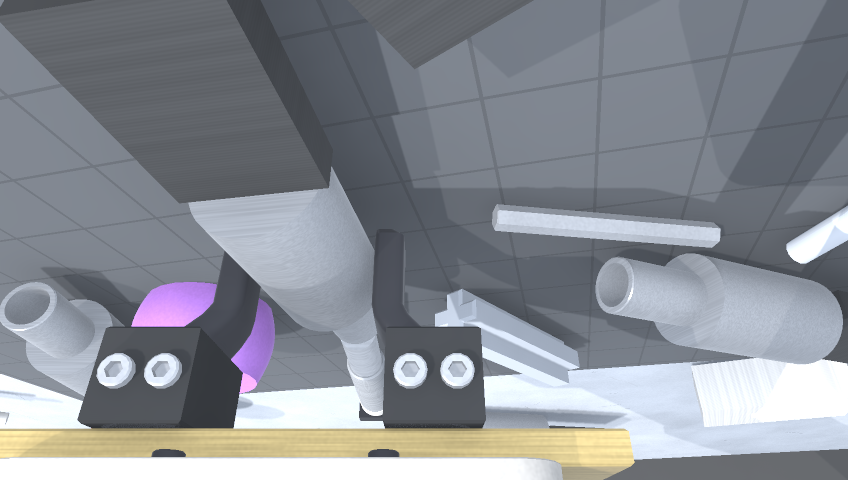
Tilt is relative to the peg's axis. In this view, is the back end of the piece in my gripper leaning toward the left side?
Yes
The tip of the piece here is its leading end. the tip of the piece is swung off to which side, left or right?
right
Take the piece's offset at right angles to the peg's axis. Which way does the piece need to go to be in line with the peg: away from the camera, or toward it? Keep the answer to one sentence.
It needs to go away from the camera.
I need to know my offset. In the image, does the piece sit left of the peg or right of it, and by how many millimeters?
Right of it, 1.2 mm
